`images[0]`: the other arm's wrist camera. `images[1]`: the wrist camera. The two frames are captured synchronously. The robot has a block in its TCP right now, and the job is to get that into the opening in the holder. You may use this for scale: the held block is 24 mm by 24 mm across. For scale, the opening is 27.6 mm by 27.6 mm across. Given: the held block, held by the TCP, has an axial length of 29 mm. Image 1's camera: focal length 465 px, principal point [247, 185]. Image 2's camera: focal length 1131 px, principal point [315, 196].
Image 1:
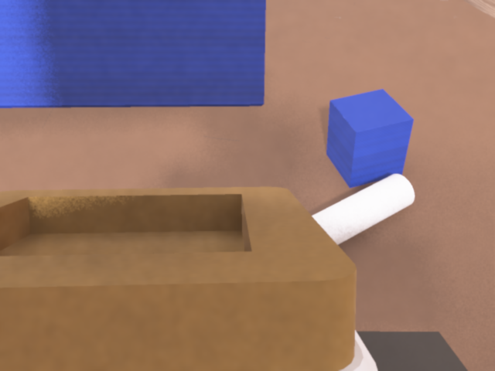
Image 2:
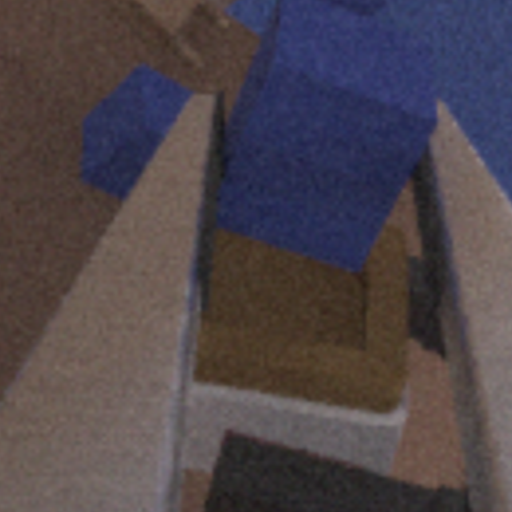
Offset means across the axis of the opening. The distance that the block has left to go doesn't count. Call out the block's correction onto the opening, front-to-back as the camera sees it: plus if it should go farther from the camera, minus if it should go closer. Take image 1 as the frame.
-1.3 mm
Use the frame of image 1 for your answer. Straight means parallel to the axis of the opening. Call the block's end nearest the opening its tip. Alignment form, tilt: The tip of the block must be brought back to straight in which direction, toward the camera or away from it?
The tip must be brought back 11° toward the camera.
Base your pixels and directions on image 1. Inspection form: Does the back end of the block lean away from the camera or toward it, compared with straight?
The back end leans 11° toward the camera.
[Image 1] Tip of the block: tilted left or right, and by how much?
Right by 2°
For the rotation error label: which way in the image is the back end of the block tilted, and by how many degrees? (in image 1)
Left, 2°
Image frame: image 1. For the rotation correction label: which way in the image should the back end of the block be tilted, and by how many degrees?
Right, 2°
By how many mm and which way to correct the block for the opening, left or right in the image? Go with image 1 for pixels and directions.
3.0 mm left
